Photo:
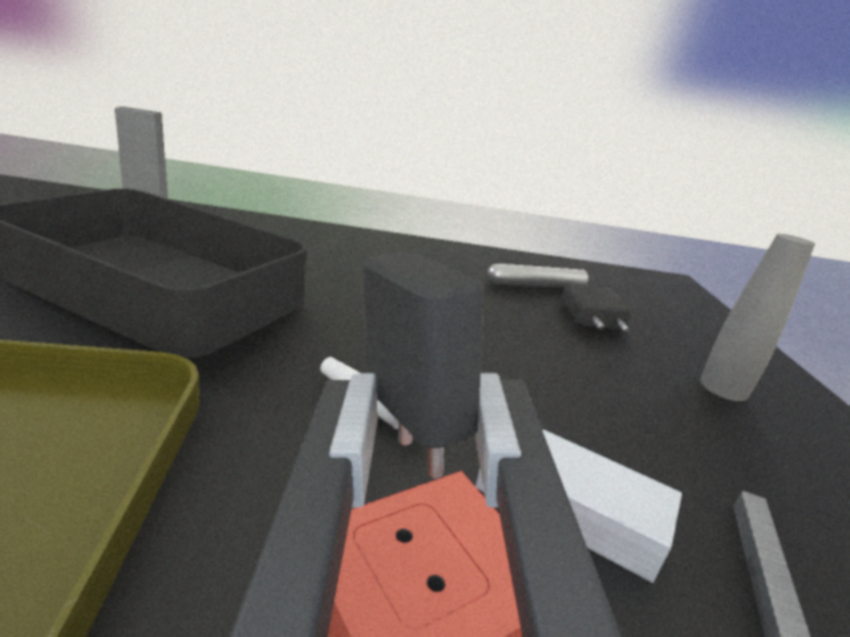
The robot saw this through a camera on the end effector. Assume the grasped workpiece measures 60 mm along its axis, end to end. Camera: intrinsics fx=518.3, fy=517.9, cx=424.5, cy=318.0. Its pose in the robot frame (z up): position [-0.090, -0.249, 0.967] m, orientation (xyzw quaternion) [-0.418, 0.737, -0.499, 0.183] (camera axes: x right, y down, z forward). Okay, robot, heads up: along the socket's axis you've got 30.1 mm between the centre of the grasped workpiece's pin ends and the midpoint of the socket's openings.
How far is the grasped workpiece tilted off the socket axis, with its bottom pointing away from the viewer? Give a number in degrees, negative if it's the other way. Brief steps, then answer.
If it were straight, the grasped workpiece would be seen about 49° from end-on
It's seen about 54° from end-on
Its top leans 54 - 49 = 5° away from the viewer, so its bottom points toward the viewer
So: -5

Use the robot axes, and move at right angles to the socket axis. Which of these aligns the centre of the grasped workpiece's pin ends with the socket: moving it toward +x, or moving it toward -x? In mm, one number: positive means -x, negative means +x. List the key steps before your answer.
Move to the right ≈ 5.9 mm, along [-0.70, -0.72, 0.00]
Move away from the viewer ≈ -10.7 mm, along [0.72, -0.70, 0.00]
x: 5.9 × -0.7 + -10.7 × 0.72 = -11.8 mm
So: 11.8

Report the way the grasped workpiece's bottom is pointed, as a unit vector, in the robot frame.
[-0.16, -0.06, -0.98]

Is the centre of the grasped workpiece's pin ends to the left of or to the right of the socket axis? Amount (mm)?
Left, 5.9 mm

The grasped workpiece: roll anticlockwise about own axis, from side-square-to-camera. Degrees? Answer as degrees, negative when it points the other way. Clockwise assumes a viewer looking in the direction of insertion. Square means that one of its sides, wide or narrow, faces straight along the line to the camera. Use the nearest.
29

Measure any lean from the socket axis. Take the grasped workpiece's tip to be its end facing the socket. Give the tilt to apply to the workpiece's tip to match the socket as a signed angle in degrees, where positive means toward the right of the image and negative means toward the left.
-9°

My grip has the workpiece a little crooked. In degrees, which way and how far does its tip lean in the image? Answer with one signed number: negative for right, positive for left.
-9°

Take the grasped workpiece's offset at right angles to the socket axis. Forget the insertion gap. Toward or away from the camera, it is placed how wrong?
Too far away from the camera

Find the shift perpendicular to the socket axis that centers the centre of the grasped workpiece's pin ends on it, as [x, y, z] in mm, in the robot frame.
[-11.8, 3.3, 0.0]

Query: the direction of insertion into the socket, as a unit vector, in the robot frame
[0.00, 0.00, -1.00]

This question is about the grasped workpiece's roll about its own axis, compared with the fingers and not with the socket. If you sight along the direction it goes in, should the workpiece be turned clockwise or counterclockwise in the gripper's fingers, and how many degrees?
Clockwise, 30 degrees

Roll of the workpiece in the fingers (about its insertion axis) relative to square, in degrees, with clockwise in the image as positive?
-30°

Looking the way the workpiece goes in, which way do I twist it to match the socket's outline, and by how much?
Counterclockwise, 3°

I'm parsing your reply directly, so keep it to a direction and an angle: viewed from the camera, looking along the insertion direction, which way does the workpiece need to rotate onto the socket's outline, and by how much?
counterclockwise 3°

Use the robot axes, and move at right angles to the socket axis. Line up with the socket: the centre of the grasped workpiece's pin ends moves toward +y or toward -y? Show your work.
Move to the right ≈ 5.9 mm, along [-0.70, -0.72, 0.00]
Move away from the viewer ≈ -10.7 mm, along [0.72, -0.70, 0.00]
y: 5.9 × -0.72 + -10.7 × -0.7 = 3.2 mm
So: +y

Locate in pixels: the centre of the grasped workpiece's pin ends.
(419, 457)

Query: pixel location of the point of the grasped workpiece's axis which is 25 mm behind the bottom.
(419, 384)

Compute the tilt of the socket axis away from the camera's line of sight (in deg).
40°

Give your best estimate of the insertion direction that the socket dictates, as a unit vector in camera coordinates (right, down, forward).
[-0.15, 0.89, 0.43]

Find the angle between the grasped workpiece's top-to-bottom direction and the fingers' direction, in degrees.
90°

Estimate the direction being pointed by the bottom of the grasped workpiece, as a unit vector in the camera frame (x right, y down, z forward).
[0.00, 0.93, 0.36]

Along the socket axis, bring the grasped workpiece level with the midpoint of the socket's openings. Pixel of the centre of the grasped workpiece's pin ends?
(406, 527)

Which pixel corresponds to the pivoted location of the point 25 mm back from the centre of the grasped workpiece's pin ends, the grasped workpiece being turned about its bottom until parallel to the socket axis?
(432, 389)

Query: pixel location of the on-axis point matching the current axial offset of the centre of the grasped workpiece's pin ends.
(434, 486)
